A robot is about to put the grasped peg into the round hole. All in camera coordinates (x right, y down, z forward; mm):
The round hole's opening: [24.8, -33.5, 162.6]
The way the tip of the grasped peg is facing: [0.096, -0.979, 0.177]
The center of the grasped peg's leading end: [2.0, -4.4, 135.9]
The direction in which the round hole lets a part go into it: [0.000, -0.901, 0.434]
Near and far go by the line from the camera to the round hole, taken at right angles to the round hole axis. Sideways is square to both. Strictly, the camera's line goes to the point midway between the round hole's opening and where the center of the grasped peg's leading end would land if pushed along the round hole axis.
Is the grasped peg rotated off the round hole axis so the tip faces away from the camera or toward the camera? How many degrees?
Toward, 15°
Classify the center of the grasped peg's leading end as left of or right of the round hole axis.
Left
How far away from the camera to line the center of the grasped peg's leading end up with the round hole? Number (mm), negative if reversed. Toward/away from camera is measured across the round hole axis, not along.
+13.8
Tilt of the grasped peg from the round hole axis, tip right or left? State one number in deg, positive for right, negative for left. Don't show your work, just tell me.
+7
